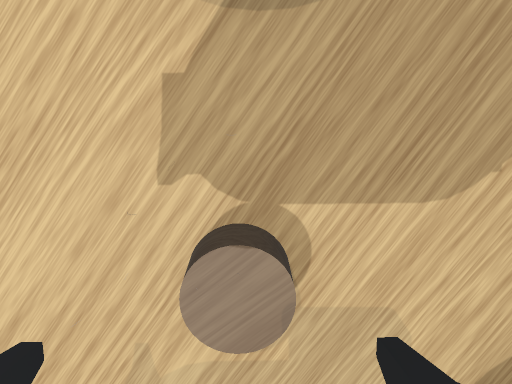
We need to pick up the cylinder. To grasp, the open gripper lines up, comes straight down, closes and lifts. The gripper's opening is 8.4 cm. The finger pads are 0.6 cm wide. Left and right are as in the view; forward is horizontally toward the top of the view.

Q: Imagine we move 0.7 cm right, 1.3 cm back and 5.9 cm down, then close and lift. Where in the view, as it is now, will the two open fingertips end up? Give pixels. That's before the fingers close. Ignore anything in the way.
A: (129, 297) and (351, 295)

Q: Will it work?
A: Yes

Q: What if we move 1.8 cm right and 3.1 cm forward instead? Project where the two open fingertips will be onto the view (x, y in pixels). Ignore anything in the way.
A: (107, 233) and (458, 229)

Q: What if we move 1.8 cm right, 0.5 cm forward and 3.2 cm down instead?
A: (141, 279) and (407, 276)
